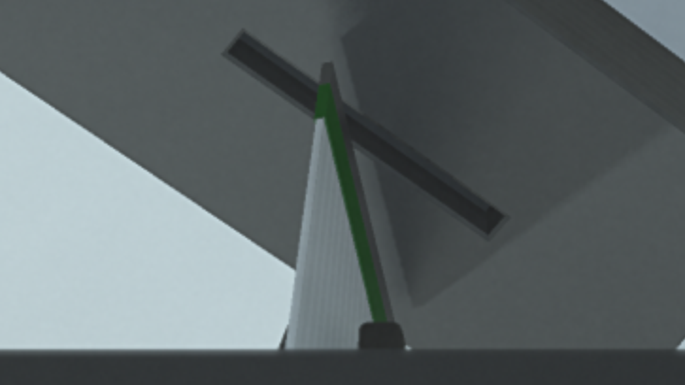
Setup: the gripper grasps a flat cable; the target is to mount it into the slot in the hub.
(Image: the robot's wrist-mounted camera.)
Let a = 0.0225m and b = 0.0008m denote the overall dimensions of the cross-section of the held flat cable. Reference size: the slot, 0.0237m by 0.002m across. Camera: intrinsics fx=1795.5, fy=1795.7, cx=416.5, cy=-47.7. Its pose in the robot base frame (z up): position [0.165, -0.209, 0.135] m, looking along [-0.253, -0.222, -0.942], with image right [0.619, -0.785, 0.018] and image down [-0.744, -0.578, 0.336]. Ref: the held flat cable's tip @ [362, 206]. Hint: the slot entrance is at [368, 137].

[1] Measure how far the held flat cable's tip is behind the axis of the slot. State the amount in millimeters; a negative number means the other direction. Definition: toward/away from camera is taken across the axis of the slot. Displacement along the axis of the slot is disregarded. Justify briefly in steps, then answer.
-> Tip at [362, 206], slot at [368, 137]
Gap along the axis ≈ 2.7 mm
Pushed straight in, it lands at [362, 189]
Its miss has a component of 52.3 px away from the viewer
Scale that way ≈ 12.52 px/mm
Offset = 52.3 / 12.52 = 4.2 mm
Answer: +4.2

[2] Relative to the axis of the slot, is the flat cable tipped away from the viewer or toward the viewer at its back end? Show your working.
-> If it were straight, the flat cable would be seen about 28° from end-on
It's seen about 26° from end-on
Its back end leans 28 - 26 = 2° toward the viewer, so its tip points away from the viewer
Answer: toward

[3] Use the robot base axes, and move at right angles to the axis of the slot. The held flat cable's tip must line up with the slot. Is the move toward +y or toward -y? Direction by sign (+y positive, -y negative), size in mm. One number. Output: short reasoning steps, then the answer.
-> Move to the right ≈ 0.4 mm, along [0.60, -0.80, 0.00]
Move away from the viewer ≈ -4.2 mm, along [-0.80, -0.60, 0.00]
y: 0.4 × -0.8 + -4.2 × -0.6 = 2.2 mm
Answer: +2.2

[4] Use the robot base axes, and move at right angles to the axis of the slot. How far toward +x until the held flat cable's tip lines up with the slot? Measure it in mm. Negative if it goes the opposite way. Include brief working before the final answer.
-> Move to the right ≈ 0.4 mm, along [0.60, -0.80, 0.00]
Move away from the viewer ≈ -4.2 mm, along [-0.80, -0.60, 0.00]
x: 0.4 × 0.6 + -4.2 × -0.8 = 3.6 mm
Answer: +3.6

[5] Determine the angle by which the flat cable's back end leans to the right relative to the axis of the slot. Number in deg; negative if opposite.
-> -1

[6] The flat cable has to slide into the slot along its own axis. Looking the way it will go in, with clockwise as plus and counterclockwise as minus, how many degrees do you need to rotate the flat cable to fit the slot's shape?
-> -40°

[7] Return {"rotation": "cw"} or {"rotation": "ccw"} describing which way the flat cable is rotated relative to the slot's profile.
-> {"rotation": "cw"}

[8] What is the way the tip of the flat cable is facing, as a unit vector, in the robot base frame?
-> [-0.01, -0.04, -1.00]

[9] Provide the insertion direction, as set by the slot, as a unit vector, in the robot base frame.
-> [0.00, 0.00, -1.00]

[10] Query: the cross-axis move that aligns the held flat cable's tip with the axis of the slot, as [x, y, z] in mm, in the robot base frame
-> [3.6, 2.2, 0.0]
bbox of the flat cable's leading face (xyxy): [322, 63, 399, 342]
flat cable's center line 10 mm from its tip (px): [357, 273]
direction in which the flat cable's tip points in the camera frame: [0.00, -0.30, 0.95]
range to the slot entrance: 13.0 cm
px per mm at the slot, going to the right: 13.9
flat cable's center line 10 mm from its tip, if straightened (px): [360, 278]
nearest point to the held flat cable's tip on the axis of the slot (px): [368, 153]
